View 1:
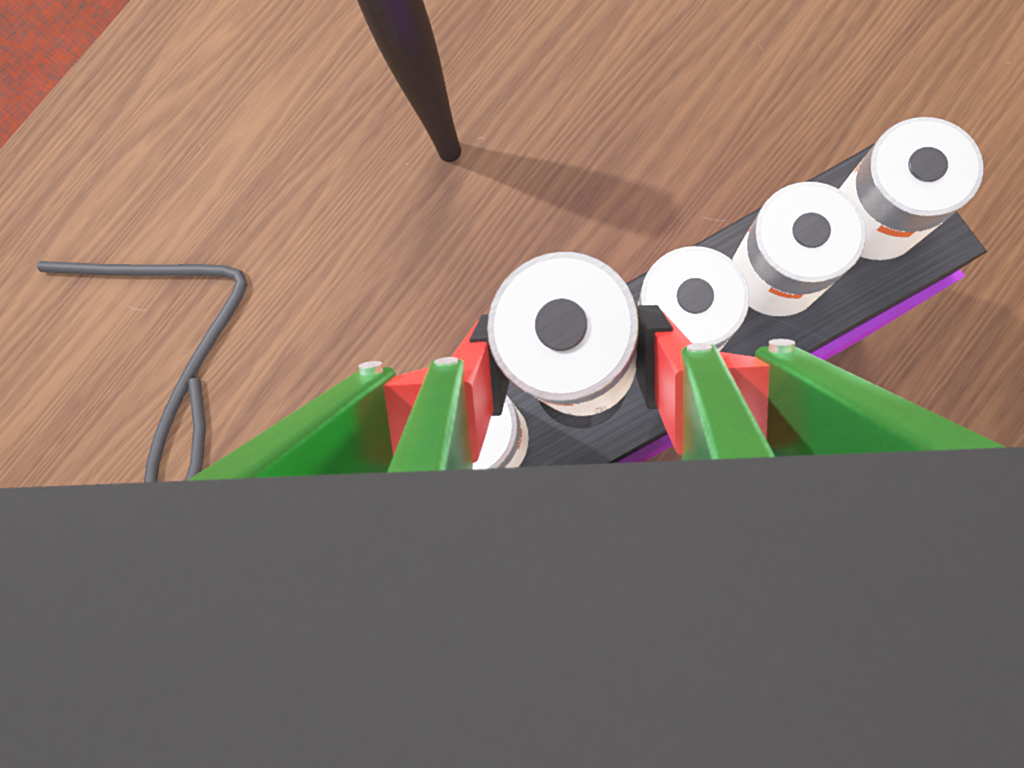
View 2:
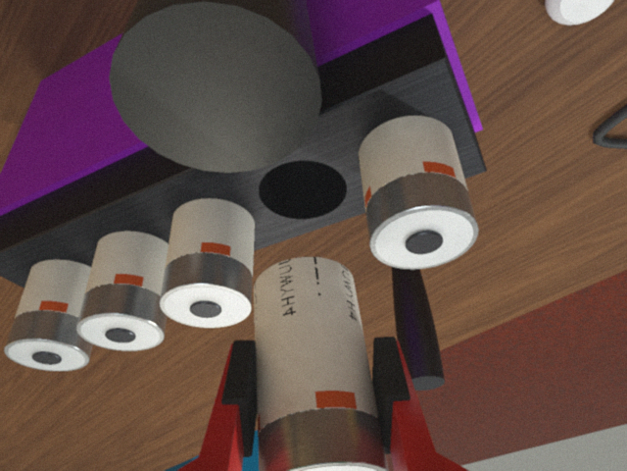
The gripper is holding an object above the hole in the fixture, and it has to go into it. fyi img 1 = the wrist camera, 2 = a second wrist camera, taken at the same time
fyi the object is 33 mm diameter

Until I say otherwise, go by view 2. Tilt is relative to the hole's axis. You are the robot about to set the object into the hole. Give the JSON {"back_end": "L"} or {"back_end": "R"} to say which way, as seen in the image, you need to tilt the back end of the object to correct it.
{"back_end": "L"}

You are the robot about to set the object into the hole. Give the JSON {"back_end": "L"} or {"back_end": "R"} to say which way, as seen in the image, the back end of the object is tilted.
{"back_end": "R"}

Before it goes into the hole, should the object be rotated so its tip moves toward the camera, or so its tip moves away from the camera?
It should be rotated so its tip moves toward the camera.

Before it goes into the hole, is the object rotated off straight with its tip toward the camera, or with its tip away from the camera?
It's rotated with its tip away from the camera.

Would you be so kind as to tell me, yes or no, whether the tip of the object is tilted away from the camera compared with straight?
Yes

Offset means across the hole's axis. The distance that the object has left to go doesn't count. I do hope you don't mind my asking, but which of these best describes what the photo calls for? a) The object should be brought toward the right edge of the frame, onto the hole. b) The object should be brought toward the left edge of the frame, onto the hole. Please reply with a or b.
a

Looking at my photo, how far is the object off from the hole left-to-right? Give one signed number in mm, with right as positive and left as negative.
-0.7 mm

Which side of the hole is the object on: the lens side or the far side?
the lens side
